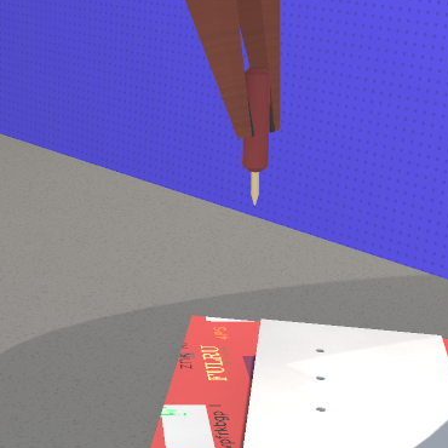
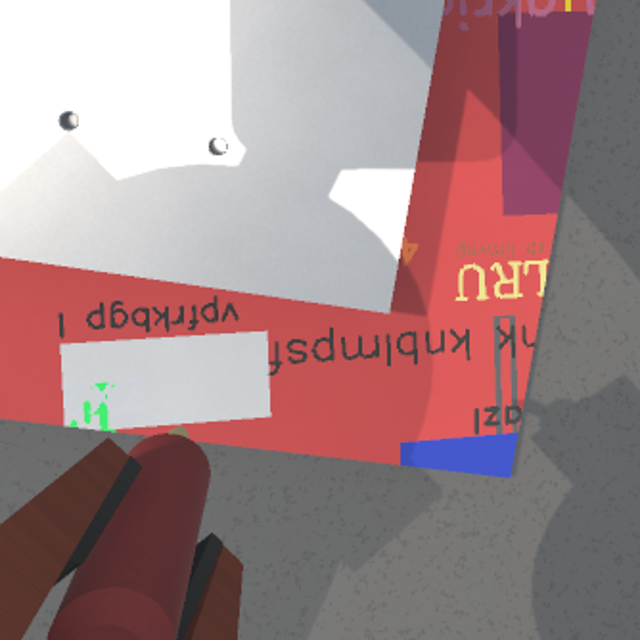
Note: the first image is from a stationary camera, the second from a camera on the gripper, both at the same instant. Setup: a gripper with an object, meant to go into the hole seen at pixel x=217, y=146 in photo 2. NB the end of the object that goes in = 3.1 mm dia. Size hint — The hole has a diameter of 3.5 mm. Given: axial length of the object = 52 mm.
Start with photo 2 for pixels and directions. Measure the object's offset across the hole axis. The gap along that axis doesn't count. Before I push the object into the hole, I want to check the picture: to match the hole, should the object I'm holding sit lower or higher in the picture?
higher
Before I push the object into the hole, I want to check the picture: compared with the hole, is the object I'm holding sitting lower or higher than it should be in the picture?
lower
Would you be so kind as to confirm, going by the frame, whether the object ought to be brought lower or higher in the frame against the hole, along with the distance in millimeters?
Higher, 34.5 mm
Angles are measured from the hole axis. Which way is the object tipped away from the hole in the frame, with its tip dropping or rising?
rising
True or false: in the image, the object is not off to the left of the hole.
True
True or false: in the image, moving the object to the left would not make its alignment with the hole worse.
True
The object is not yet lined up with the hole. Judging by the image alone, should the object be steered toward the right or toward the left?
Toward the left
